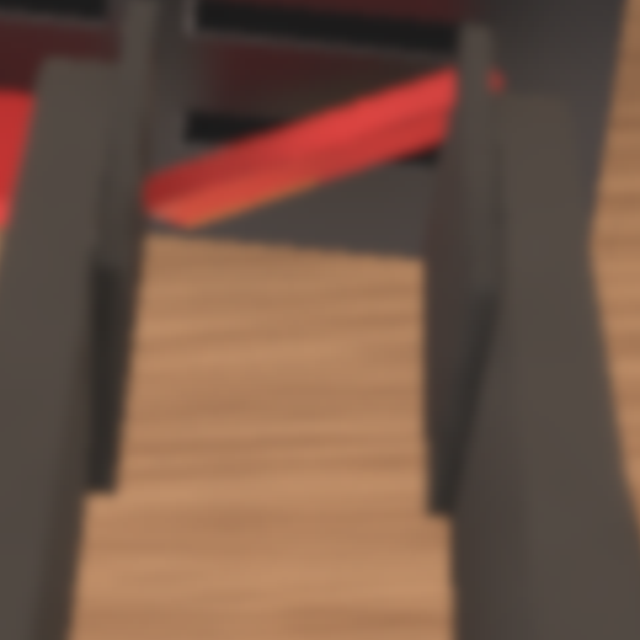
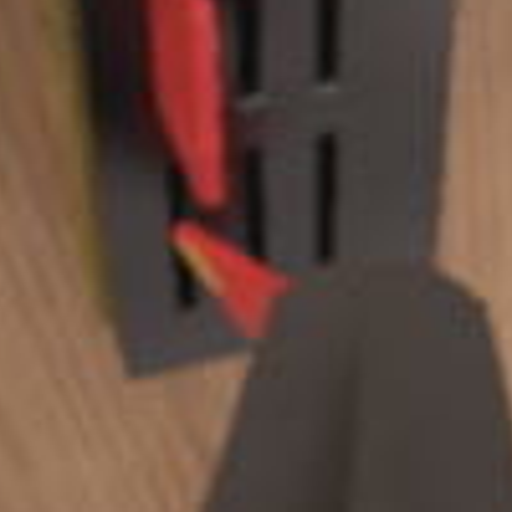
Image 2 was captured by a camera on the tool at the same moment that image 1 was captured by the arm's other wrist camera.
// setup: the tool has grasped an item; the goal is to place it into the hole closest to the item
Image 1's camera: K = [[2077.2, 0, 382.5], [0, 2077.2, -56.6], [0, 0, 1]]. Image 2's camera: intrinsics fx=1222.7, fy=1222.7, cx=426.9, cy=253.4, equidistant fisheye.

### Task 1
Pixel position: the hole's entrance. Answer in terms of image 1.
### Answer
(330, 142)
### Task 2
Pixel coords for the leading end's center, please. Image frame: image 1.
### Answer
(329, 163)
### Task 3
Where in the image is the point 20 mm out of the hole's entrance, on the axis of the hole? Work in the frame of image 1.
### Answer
(324, 249)
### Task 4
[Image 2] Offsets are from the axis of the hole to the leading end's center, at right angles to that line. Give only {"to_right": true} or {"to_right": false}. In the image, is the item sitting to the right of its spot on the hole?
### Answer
{"to_right": true}
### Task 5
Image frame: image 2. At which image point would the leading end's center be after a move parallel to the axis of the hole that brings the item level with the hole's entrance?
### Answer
(197, 238)
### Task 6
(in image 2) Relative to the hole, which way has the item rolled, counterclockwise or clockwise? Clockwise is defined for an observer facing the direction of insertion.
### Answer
counterclockwise
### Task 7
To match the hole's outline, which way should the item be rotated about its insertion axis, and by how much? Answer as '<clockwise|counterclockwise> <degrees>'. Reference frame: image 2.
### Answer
clockwise 25
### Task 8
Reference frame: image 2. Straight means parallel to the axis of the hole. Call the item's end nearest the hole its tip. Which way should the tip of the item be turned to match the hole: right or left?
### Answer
Right
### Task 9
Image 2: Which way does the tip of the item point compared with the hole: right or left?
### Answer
Left
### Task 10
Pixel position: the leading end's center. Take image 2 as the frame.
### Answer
(215, 279)
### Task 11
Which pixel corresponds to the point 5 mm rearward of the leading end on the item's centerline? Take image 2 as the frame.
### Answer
(242, 295)
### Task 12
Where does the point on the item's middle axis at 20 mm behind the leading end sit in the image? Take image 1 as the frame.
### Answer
(324, 147)
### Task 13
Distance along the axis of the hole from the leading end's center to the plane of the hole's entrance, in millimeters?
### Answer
8.7 mm
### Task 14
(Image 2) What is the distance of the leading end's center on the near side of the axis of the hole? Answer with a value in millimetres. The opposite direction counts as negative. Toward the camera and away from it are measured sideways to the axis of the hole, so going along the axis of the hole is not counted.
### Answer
-0.4
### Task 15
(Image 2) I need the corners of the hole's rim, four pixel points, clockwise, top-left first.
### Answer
(165, 167), (187, 162), (200, 309), (179, 314)
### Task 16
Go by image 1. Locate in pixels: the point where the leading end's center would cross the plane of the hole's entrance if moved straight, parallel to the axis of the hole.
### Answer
(332, 121)
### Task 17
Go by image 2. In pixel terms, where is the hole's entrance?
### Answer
(183, 241)
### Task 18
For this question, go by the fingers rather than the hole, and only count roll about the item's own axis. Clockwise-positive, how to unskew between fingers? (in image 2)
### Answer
+23°
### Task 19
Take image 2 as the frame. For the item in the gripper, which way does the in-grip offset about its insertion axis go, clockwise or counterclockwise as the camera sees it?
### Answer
counterclockwise
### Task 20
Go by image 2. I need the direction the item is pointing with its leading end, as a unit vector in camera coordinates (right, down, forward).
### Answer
[-0.77, -0.40, 0.49]
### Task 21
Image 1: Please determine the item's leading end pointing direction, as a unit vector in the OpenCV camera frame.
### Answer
[-0.01, 0.16, 0.99]
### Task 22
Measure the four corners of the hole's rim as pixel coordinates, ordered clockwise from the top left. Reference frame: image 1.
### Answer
(183, 112), (480, 141), (475, 173), (181, 144)
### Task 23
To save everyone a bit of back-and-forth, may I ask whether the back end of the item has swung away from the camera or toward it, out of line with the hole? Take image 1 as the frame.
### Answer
Toward
